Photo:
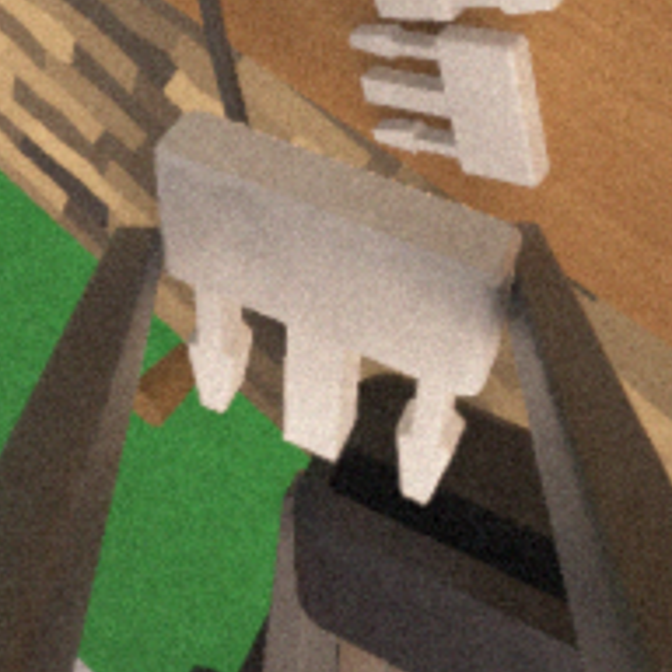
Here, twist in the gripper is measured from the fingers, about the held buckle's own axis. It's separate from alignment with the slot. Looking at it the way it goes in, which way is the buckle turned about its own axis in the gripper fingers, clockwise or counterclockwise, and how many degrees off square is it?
25.3° clockwise

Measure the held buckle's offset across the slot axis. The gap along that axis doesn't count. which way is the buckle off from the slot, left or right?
left

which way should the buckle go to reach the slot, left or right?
right

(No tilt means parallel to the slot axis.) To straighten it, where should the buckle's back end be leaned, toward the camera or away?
It should be leaned toward the camera.

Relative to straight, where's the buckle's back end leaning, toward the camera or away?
It's leaning away from the camera.

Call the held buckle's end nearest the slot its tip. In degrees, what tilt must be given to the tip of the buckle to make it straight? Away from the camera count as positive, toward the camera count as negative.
+2.7°

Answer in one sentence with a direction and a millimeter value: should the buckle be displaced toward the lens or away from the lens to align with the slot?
It should be displaced 6 mm toward the lens.
